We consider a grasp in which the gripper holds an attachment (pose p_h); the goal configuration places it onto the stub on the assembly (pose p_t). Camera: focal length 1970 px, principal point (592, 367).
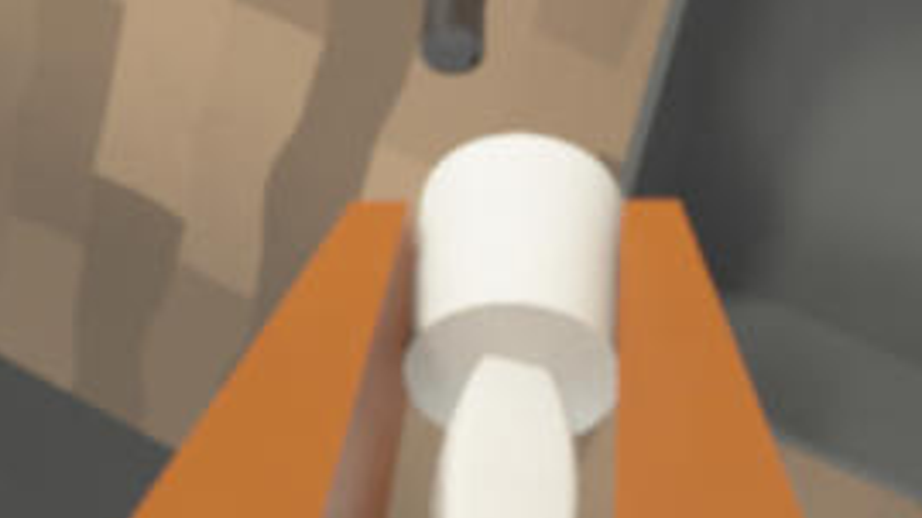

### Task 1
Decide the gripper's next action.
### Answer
Tilt the attachment's rear end 2° right and 2° to the far side, pivoting on its leading end. Move the attachment 6 mm left and 2 mm to the near side. Then guide it straight on.
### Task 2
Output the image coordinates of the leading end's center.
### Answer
(522, 209)
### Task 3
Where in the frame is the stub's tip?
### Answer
(451, 61)
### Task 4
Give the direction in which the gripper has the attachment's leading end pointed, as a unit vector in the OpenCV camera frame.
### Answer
[0.02, -0.74, 0.67]
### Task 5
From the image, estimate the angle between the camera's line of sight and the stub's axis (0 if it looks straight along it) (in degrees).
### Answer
42°
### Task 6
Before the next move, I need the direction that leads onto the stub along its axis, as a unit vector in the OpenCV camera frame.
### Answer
[-0.02, -0.77, 0.64]
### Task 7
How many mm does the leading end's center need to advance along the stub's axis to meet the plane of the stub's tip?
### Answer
15 mm
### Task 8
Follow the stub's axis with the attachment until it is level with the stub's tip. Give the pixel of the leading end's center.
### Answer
(524, 78)
